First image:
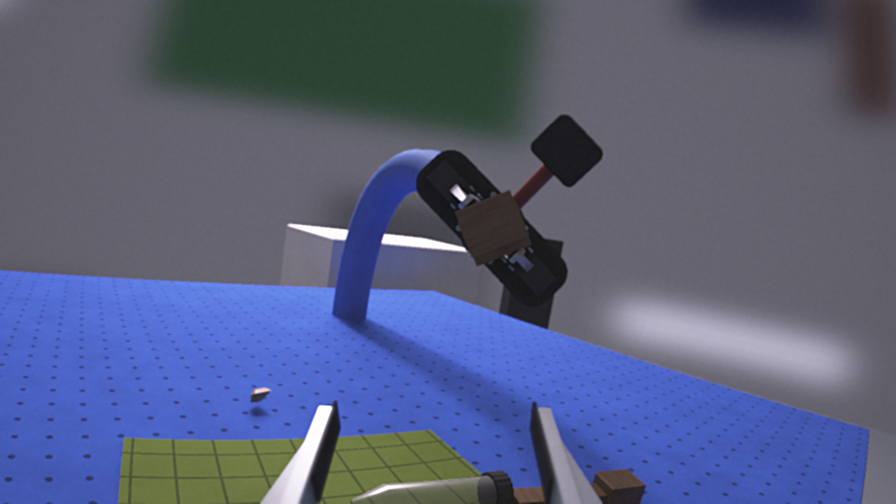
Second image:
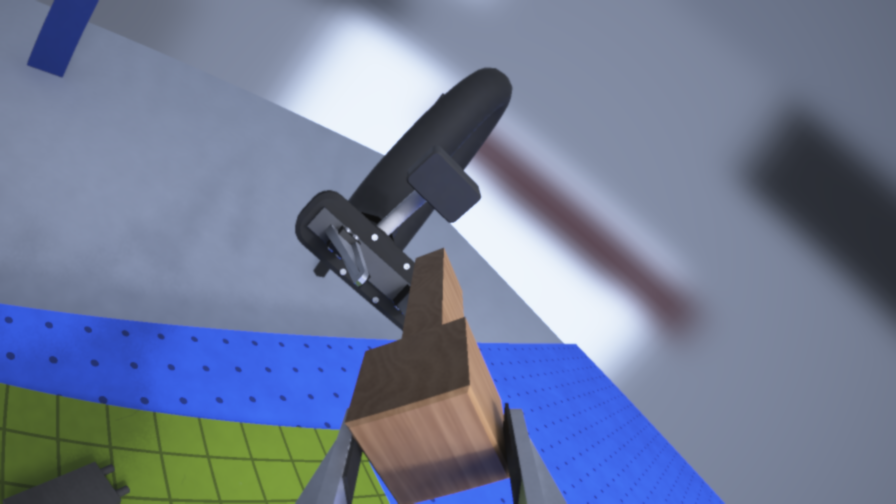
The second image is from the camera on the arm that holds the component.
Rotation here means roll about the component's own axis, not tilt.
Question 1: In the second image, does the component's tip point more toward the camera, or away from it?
away
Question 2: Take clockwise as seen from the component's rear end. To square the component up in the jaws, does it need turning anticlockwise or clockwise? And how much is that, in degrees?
clockwise, 22°
